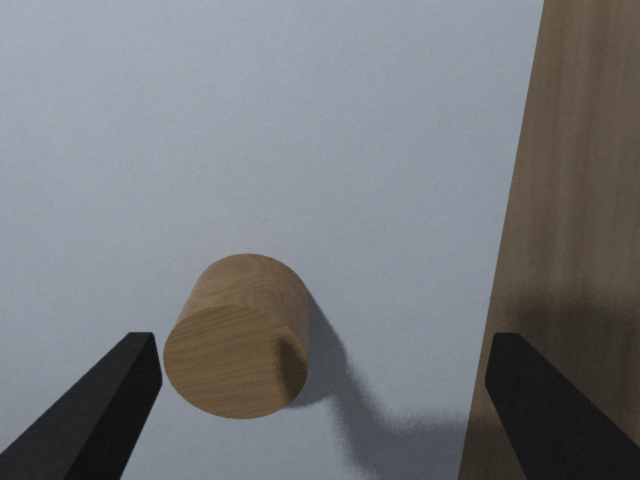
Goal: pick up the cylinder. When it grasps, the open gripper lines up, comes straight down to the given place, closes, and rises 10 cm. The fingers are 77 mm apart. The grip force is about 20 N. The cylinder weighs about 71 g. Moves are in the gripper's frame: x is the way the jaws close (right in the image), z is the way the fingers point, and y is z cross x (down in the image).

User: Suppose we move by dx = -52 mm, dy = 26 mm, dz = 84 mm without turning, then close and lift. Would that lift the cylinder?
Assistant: No

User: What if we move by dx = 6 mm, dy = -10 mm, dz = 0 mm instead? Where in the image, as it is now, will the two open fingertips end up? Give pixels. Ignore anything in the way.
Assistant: (179, 320) and (524, 321)

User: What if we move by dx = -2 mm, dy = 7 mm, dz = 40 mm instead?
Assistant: (199, 291) and (438, 291)

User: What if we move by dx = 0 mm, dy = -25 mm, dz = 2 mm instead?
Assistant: (143, 258) and (504, 258)

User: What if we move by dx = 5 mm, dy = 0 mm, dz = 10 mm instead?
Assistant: (191, 331) and (496, 332)

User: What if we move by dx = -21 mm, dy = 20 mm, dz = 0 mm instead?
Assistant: (90, 419) and (394, 420)

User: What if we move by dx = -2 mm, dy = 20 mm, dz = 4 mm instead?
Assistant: (169, 408) and (465, 409)
